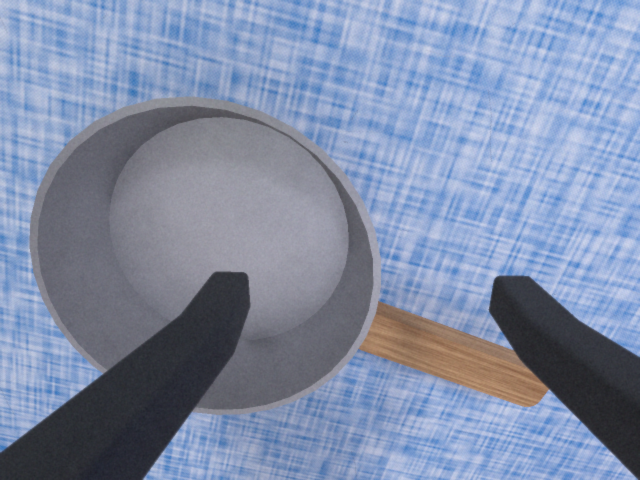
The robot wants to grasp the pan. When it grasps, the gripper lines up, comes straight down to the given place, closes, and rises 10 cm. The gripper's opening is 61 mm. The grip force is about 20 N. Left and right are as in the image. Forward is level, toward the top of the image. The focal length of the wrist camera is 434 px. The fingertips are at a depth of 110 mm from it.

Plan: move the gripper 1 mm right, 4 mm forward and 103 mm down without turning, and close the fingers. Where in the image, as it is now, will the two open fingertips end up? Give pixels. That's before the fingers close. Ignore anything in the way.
(290, 178) and (419, 179)

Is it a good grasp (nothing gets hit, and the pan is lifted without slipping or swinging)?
No
